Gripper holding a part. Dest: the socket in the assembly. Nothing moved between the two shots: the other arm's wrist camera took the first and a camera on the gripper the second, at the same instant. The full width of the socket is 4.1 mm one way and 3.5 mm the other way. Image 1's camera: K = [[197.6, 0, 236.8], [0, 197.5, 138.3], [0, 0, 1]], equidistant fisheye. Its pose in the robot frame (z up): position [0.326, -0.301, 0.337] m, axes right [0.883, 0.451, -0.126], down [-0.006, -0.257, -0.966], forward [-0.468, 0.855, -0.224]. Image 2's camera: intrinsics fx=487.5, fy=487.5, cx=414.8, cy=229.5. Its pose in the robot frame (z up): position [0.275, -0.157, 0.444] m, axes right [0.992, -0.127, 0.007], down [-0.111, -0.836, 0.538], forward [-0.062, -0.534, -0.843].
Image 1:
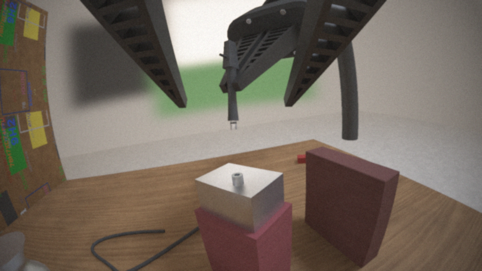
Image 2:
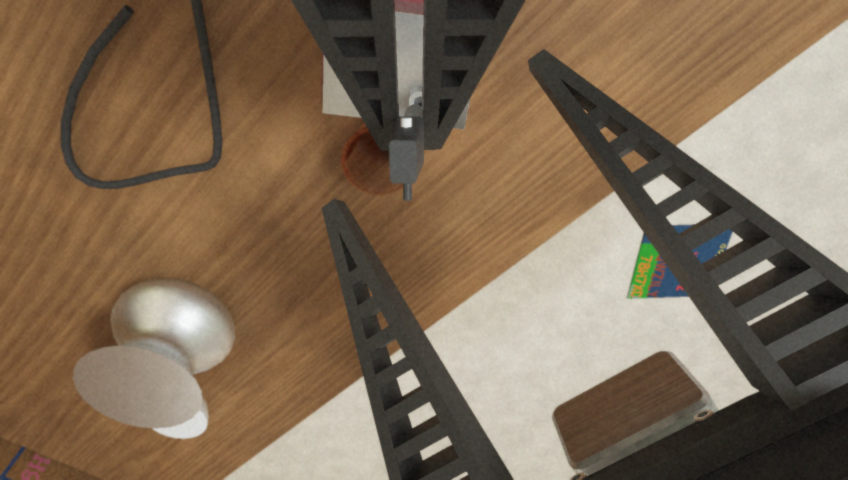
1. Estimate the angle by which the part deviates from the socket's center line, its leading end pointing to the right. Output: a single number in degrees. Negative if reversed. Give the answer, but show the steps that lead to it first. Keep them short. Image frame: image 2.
Leading end at (415, 116)
50 mm back along its center line: (404, 156)
If it were straight, that would be at (417, 209)
The difference has a component of 10.9 px to the left
At about 5.57 px/mm, that's 10.9 / 5.57 = 2.0 mm
Its tail end leans asin(2.0 / 50) = 2° that way, so its leading end points to the right
Answer: 2
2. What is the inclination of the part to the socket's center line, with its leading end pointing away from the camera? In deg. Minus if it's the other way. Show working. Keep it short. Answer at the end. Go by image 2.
If it were straight, the part would be seen about 19° from end-on
It's seen about 8° from end-on
Its tail end leans 19 - 8 = 11° nearer to the camera, so its leading end points further from the camera
Answer: 11
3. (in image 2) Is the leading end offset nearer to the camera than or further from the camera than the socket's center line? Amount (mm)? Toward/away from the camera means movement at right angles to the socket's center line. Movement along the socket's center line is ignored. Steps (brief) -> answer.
Image 2: leading end at (415, 116), socket at (419, 102)
Image 1: leading end at (233, 129), socket at (237, 174)
Let g be the gap along the axis, d the offset away from image 2's camera, and s the offset to the right in image 2
s ≈ -1.3 mm
In image 2 it looks 3.7 mm out along the axis: 0.31 g + 0.95 d + 0.01 s = 3.7
In image 1 it looks 26.1 mm out along the axis: 0.92 g - 0.32 d - 0.23 s = 26.1
Solving: g = 26.4 mm, d = -4.7 mm
Answer: Nearer, 4.7 mm
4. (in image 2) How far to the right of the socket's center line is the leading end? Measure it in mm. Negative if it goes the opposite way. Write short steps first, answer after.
Leading end at (415, 116), socket at (419, 102)
Gap along the axis ≈ 26.5 mm
Pushed straight in, it lands at (415, 88)
Its miss has a component of 3.9 px to the left
Scale that way ≈ 3.14 px/mm
Offset = 3.9 / 3.14 = 1.2 mm
Answer: -1.2
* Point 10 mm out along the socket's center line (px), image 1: (234, 159)
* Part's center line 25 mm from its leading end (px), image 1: (231, 87)
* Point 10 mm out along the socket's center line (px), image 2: (419, 112)
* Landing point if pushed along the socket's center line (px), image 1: (239, 171)
